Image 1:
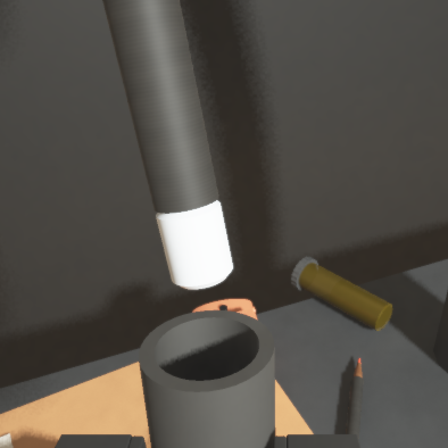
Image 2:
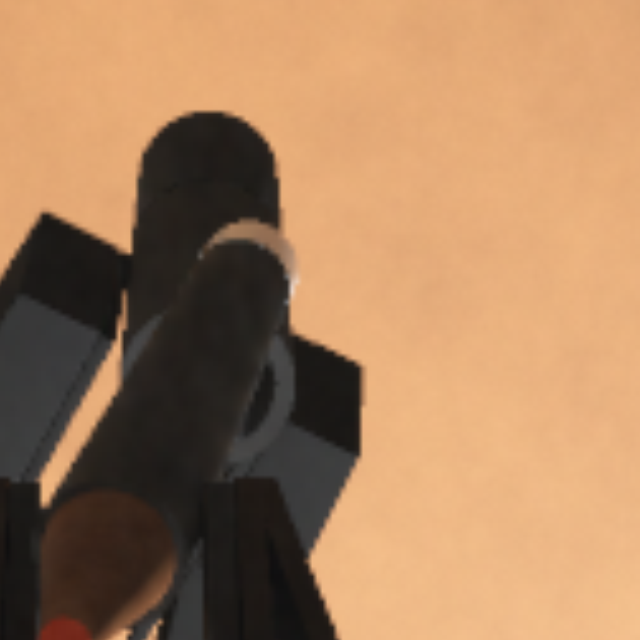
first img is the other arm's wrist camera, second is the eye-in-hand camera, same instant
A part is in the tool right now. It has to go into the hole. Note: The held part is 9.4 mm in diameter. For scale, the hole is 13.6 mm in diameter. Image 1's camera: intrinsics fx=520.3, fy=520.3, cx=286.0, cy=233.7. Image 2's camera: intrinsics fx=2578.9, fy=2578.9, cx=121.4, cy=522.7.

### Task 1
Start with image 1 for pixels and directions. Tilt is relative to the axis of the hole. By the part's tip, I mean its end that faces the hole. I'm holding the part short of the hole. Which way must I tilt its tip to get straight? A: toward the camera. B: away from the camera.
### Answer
B
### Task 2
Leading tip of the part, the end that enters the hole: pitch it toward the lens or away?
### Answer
Away
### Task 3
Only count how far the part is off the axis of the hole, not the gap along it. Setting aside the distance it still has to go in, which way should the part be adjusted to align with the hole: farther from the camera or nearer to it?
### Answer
Nearer
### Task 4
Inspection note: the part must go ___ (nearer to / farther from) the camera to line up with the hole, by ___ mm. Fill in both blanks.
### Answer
Nearer to, 13.6 mm
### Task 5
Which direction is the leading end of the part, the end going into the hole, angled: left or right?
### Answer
right
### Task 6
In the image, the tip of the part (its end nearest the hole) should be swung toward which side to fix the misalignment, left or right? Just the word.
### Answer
left
